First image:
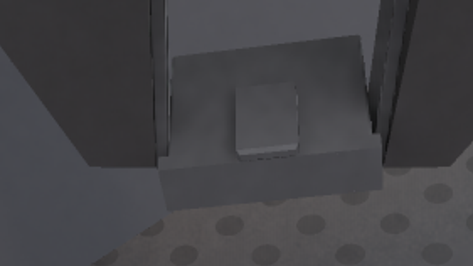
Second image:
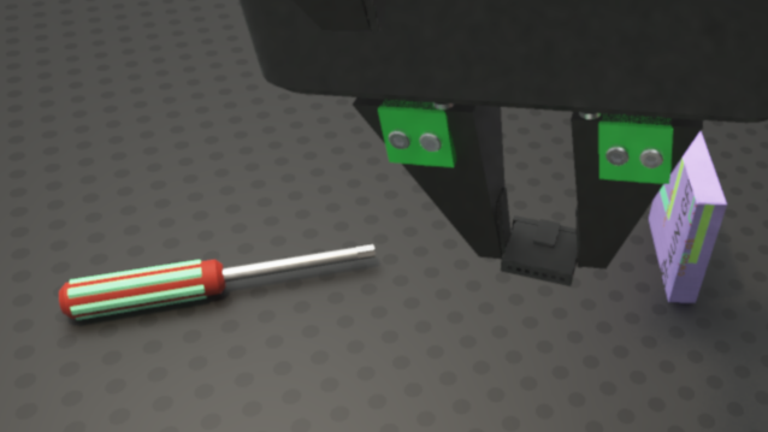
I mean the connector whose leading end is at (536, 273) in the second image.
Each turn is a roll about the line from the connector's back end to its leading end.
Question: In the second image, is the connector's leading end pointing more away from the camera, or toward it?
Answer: toward

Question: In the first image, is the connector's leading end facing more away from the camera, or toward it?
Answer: away

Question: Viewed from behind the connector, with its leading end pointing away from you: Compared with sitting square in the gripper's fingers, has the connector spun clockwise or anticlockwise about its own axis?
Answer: anticlockwise
